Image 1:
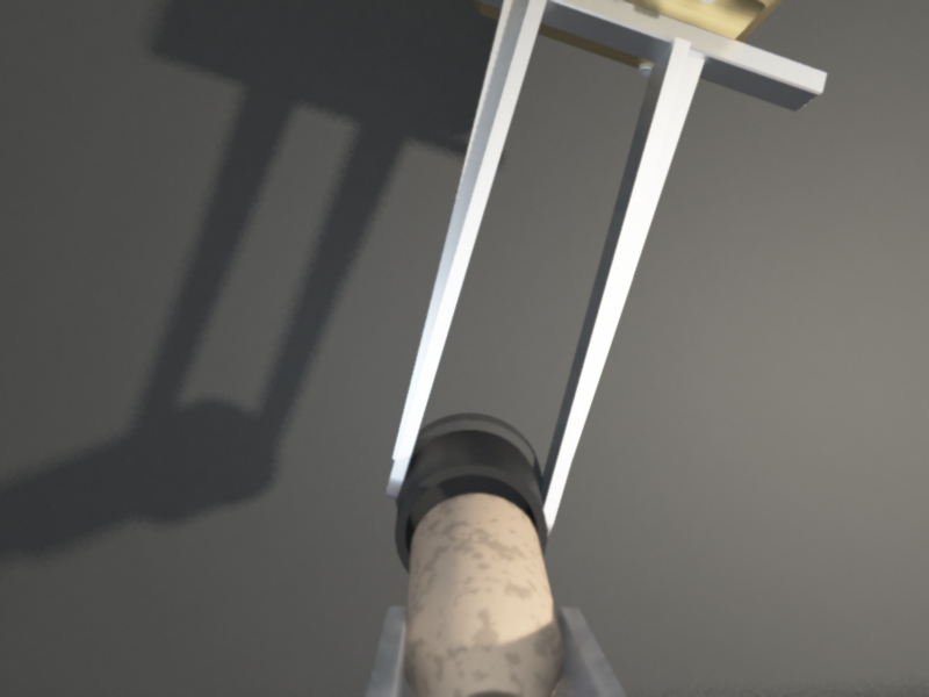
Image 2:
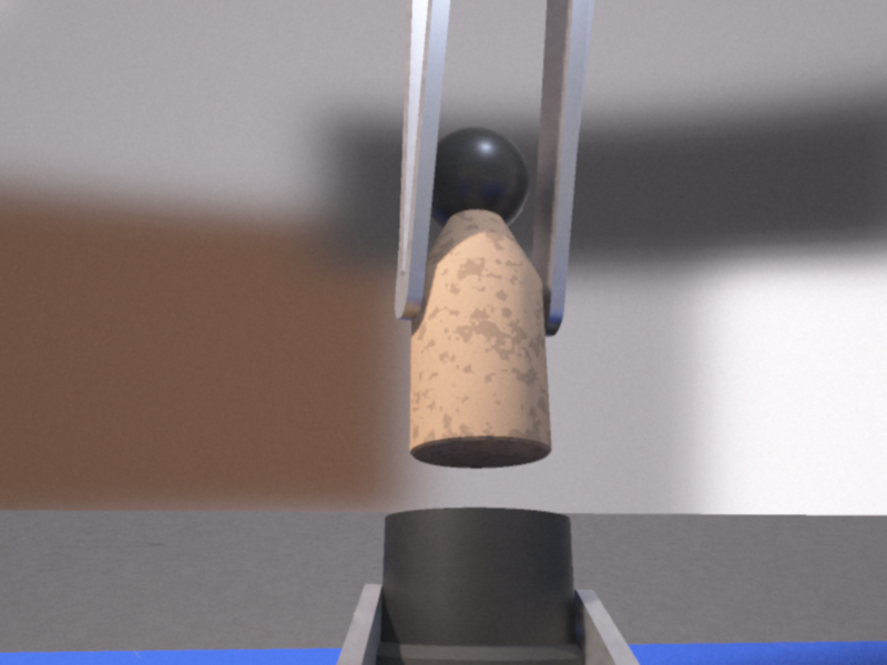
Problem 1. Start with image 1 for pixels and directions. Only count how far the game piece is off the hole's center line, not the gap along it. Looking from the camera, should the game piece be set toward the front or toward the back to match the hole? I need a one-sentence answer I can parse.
It should be set toward the back.
